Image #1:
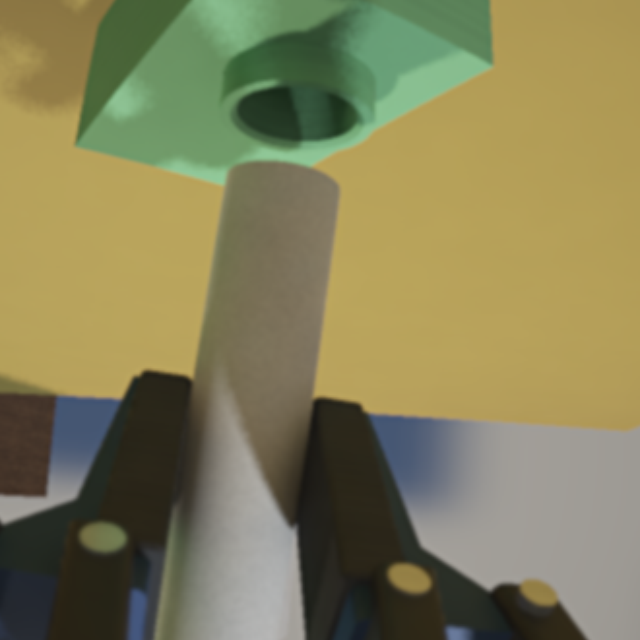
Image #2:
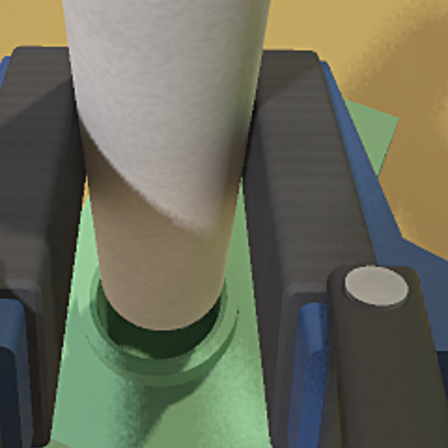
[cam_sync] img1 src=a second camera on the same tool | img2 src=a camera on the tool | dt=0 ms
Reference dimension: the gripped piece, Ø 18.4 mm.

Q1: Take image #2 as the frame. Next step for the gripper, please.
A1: Tilt the gripped piece's tail end 3.4 degrees left, pivoting on its tip. Shift the gripped piece 0.0013 m left. Then push it straight in.
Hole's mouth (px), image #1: (296, 119)
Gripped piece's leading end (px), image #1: (283, 184)
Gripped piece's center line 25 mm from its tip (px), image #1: (260, 335)
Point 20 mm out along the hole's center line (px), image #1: (287, 231)
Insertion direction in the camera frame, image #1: [0.09, -0.99, 0.07]
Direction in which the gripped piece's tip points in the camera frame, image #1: [0.14, -0.99, 0.04]
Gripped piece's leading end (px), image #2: (162, 270)
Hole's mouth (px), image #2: (158, 295)
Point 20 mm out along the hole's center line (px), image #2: (150, 252)
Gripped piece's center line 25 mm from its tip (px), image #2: (163, 200)
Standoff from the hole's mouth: 0.0121 m
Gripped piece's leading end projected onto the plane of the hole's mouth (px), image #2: (166, 295)
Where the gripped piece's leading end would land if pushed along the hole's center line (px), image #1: (288, 118)
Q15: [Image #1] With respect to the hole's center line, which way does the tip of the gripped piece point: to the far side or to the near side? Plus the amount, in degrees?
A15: 1.2 degrees to the near side
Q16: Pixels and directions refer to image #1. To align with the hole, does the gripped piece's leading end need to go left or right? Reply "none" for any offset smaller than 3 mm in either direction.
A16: none
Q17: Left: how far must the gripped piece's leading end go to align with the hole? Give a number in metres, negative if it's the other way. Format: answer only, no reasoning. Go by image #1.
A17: -0.0013
